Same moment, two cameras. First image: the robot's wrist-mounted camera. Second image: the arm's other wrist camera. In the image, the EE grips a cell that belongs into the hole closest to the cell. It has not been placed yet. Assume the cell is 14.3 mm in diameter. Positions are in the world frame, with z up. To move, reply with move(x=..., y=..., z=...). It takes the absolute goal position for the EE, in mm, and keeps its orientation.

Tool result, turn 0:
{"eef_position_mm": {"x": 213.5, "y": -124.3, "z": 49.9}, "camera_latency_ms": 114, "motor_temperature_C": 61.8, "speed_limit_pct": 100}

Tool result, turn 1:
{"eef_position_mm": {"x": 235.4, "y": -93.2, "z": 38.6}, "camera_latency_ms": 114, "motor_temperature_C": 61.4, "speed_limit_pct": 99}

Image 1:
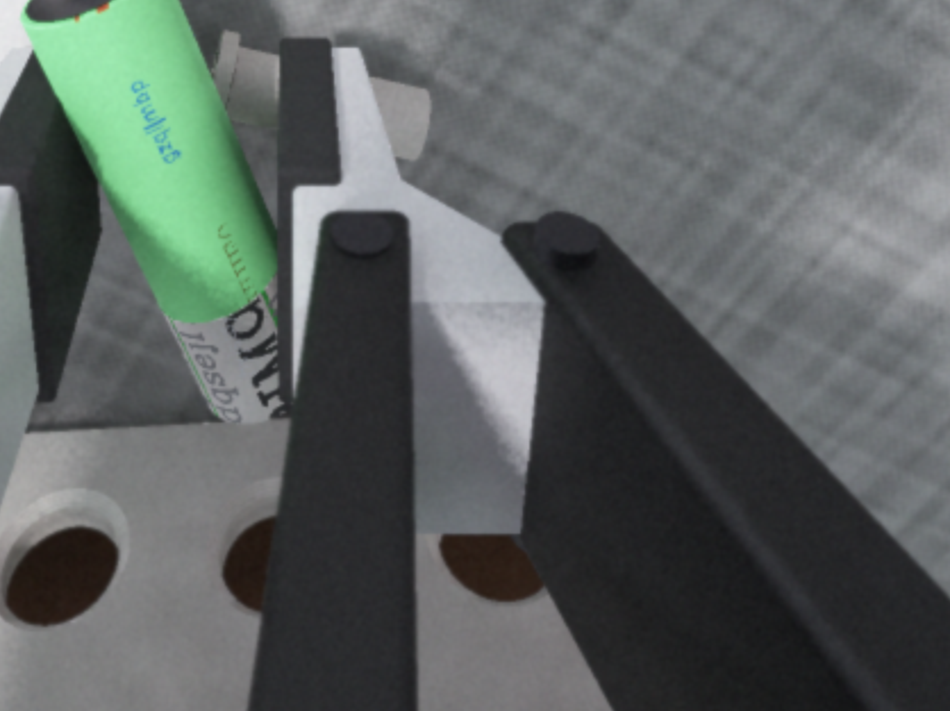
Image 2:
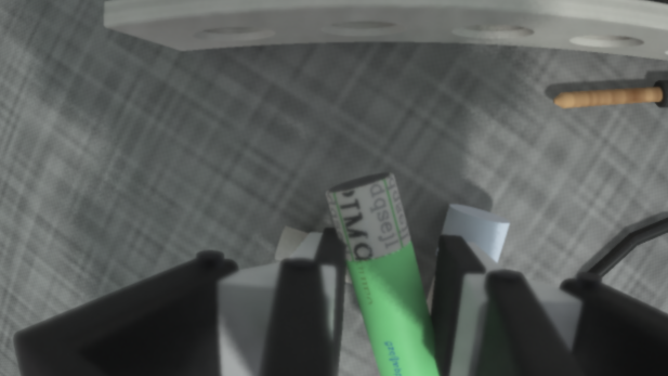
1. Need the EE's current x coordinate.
235.4
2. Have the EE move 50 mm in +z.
move(x=235.4, y=-93.2, z=88.6)
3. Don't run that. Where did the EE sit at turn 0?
{"x": 213.5, "y": -124.3, "z": 49.9}
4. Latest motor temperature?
61.4 C
